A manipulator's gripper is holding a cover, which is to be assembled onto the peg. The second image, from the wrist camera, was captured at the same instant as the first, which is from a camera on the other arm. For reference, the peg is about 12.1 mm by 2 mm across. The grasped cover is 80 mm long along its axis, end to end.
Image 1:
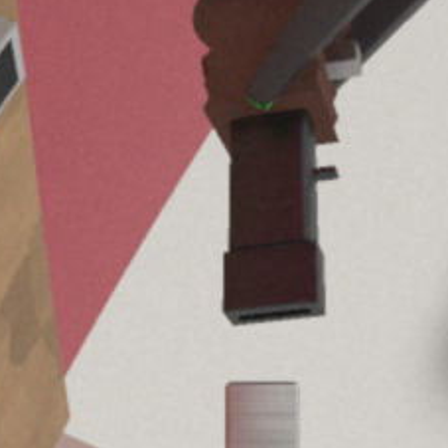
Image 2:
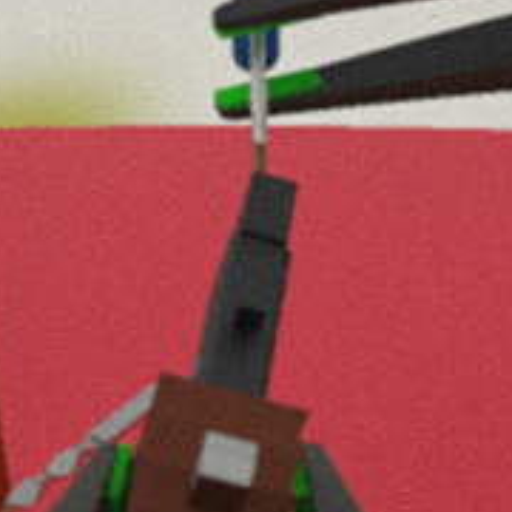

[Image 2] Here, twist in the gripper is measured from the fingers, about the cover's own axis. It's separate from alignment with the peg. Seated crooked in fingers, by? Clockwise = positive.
+14°
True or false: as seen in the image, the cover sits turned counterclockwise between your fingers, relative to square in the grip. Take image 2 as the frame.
False
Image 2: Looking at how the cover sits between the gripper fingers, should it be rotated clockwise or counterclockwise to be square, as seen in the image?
Counterclockwise
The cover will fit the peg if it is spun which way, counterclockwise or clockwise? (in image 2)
counterclockwise
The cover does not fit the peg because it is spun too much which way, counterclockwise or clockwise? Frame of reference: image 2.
clockwise
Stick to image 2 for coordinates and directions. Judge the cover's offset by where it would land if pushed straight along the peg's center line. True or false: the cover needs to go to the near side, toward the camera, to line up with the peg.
False
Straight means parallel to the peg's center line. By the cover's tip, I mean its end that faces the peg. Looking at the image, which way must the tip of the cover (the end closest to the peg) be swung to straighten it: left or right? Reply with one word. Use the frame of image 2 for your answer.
left
